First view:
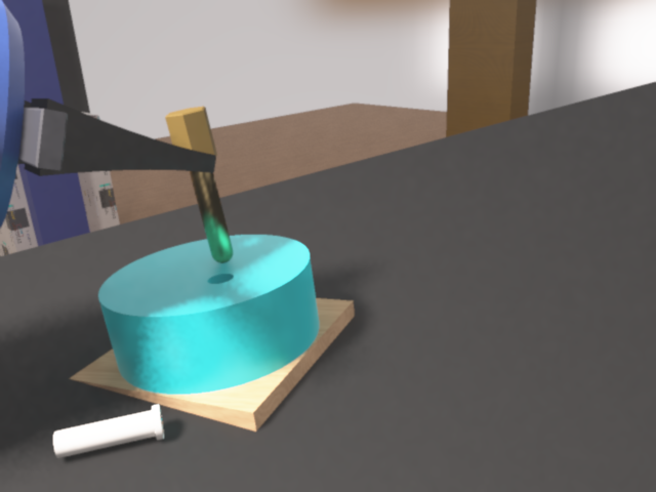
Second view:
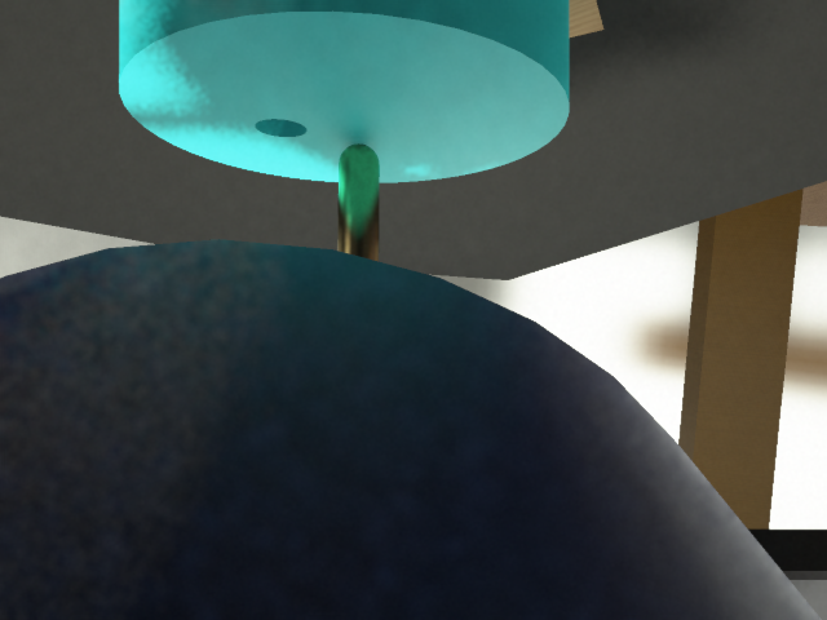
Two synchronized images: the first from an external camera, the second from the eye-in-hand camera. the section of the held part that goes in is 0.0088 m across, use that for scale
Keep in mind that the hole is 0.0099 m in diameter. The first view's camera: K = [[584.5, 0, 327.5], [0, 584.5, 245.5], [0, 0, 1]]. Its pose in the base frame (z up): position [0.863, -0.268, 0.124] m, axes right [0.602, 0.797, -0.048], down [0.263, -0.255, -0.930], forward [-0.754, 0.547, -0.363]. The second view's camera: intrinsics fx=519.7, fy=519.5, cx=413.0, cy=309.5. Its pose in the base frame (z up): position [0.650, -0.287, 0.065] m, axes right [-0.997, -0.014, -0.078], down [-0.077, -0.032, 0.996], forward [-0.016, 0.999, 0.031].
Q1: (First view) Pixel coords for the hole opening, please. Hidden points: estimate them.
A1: (220, 278)

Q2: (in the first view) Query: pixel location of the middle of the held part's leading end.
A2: (224, 262)

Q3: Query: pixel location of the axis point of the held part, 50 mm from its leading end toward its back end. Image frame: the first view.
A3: (193, 140)

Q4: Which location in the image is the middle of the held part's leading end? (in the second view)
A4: (359, 145)

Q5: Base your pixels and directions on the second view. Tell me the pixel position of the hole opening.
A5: (281, 128)

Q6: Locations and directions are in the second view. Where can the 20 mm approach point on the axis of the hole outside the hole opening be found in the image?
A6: (280, 229)

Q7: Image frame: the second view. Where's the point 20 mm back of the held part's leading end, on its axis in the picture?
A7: (358, 237)

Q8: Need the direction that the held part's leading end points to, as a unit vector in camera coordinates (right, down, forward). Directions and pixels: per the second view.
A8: [0.00, -1.00, 0.07]

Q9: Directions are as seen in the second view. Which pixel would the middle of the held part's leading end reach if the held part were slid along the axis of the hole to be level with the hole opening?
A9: (359, 144)

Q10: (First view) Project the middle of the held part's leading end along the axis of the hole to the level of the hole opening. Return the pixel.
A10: (224, 262)

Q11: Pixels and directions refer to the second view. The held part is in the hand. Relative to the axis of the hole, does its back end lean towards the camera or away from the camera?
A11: Towards

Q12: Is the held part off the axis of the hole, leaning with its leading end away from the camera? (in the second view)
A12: Yes

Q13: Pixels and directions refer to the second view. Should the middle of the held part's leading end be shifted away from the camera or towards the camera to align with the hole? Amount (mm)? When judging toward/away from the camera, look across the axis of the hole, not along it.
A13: Towards, 6.9 mm

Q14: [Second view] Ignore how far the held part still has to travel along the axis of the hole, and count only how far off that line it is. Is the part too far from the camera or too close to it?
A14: Too far from the camera, by 6.9 mm.

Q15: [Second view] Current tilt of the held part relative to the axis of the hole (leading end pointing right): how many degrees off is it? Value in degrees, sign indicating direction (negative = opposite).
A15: 1

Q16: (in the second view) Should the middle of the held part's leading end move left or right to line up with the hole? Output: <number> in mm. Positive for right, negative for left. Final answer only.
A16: -15.9

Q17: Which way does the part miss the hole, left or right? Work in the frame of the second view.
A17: right
